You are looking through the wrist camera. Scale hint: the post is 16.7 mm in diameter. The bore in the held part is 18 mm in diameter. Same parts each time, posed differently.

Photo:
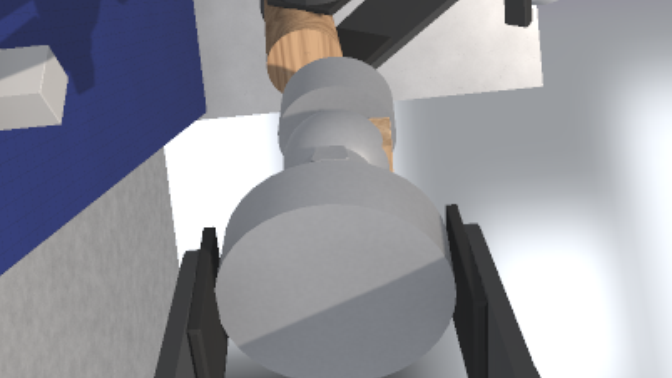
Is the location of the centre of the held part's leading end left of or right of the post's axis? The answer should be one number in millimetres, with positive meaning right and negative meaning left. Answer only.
5.1

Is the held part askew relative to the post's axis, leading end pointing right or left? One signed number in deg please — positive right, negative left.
6

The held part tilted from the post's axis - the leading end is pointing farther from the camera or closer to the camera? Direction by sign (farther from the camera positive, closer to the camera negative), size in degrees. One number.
-4

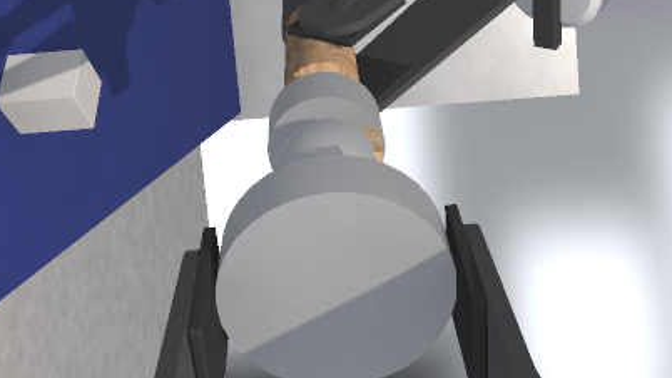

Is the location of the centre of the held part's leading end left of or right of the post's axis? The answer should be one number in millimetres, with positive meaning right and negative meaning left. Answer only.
0.0

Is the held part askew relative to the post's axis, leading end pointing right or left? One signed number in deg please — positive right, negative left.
0

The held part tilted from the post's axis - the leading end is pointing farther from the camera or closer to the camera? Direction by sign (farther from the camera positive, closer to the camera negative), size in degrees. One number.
0

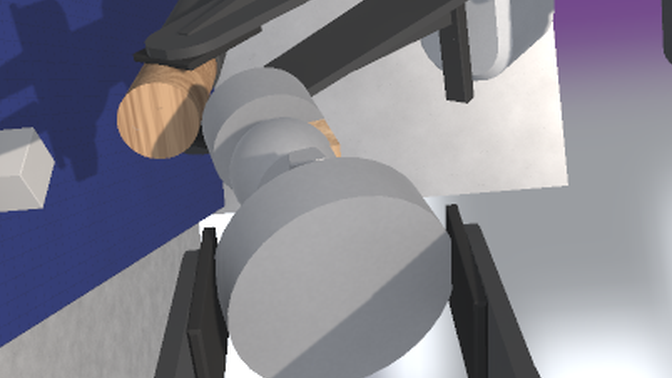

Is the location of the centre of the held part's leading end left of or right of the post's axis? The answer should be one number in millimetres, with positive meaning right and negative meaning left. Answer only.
18.9

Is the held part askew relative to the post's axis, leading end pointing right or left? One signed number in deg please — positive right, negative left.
-18

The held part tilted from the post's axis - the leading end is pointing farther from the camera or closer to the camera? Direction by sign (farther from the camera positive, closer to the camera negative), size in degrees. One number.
-4

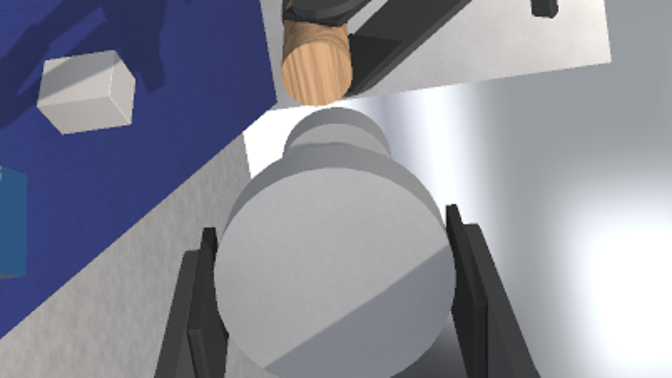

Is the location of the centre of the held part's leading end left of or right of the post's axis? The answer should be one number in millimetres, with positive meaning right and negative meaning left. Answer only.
3.6

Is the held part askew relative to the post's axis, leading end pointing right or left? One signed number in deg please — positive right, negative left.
2

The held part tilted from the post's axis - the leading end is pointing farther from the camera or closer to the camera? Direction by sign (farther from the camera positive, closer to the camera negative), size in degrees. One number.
12
